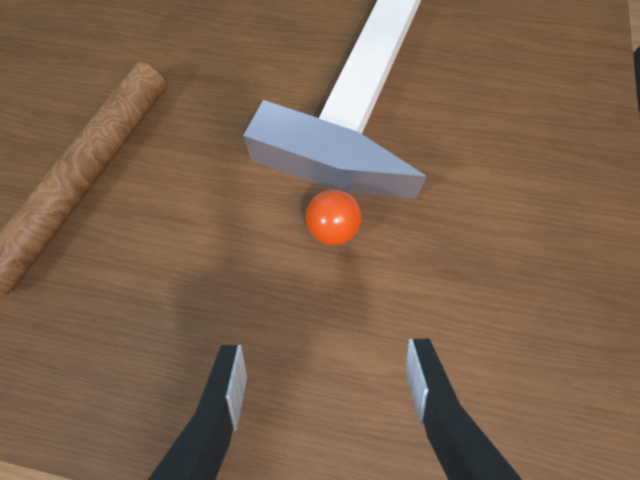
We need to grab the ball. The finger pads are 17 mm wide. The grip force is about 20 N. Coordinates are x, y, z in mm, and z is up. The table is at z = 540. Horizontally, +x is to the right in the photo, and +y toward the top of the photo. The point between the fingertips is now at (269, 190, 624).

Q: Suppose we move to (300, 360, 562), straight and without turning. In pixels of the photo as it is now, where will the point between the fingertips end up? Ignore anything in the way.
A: (370, 99)

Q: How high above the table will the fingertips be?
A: 22 mm

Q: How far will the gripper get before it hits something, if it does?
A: About 144 mm

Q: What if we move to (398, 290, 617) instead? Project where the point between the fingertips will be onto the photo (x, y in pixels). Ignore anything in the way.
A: (599, 135)

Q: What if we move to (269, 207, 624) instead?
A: (325, 310)

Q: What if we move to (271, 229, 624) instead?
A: (330, 256)

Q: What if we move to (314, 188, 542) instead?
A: (405, 370)

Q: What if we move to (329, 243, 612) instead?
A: (461, 234)

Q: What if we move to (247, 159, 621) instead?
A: (263, 450)

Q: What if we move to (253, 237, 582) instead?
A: (295, 267)
